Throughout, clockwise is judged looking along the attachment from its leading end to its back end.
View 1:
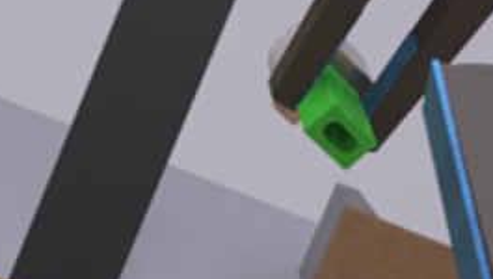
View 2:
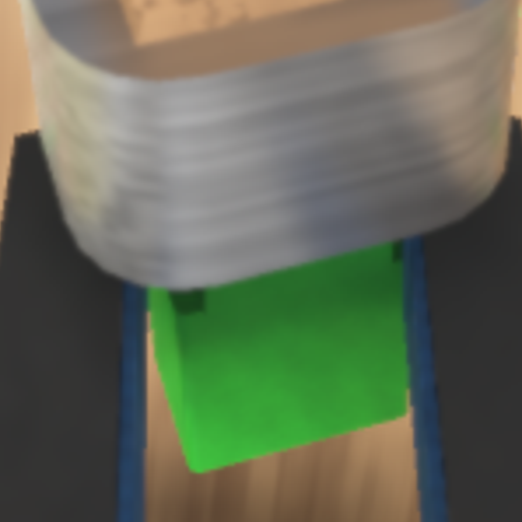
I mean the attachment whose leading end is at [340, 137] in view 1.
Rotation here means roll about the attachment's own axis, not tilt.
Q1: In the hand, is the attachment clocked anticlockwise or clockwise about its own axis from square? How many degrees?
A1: 15° clockwise

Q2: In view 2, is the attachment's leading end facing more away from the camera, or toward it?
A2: away

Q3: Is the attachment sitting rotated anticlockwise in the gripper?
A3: no
